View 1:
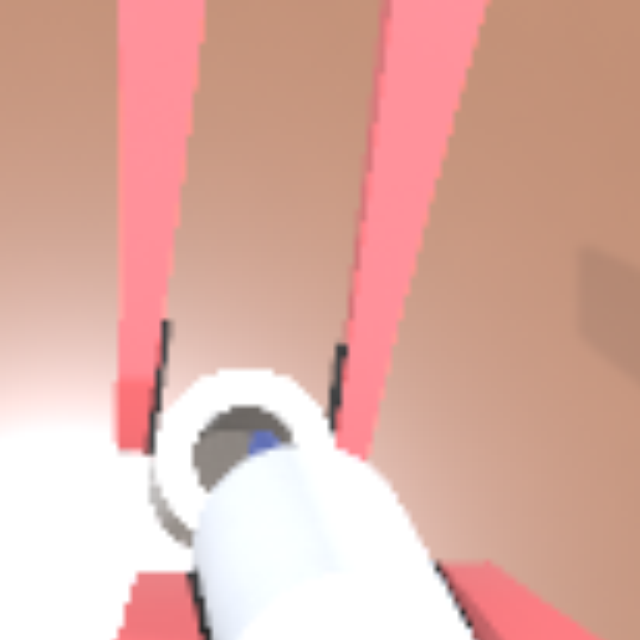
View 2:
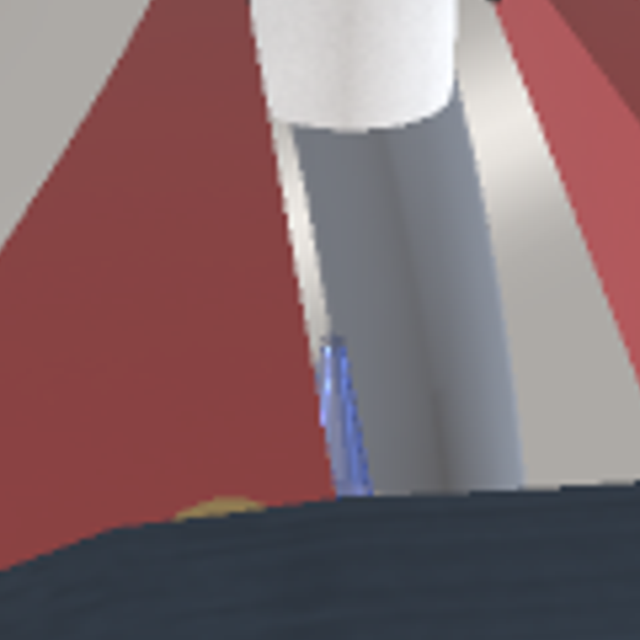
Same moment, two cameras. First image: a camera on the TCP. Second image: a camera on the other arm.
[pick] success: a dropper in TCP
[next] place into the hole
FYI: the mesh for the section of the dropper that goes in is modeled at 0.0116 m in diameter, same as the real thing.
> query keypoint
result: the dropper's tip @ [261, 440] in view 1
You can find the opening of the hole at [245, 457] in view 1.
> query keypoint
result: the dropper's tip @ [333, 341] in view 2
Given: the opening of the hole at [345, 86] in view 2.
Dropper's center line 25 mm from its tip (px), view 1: [285, 505]
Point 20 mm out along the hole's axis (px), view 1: [257, 445]
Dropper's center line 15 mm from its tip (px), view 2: [332, 425]
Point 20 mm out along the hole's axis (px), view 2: [338, 259]
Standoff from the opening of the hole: 30.3 mm
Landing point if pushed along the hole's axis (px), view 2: [343, 85]
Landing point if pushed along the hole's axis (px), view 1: [243, 458]
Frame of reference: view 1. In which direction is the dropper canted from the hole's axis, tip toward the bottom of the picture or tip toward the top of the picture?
Up
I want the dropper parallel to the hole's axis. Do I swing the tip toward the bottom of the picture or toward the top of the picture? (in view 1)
Down
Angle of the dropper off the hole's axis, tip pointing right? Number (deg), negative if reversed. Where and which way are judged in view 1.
-1
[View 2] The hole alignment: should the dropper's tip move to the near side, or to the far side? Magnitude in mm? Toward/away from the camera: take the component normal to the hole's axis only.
0.2 mm to the near side
